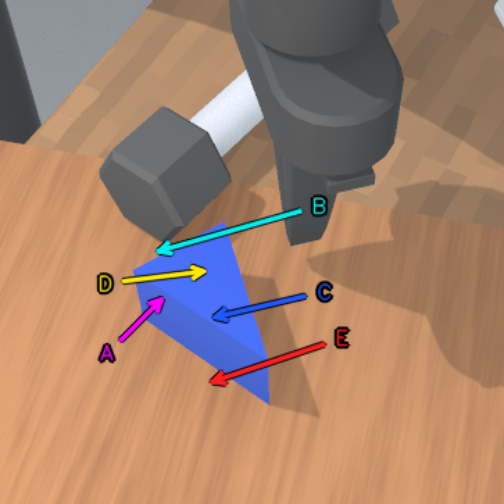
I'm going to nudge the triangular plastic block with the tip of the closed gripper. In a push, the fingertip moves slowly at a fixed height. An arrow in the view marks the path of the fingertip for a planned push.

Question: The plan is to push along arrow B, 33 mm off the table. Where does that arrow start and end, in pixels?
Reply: From (300, 211) to (158, 251)

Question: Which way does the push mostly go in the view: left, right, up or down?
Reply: left

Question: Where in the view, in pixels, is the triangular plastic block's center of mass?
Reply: (210, 306)

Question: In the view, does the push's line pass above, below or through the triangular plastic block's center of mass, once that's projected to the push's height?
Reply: Above it

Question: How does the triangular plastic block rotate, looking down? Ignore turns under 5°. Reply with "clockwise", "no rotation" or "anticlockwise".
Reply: anticlockwise
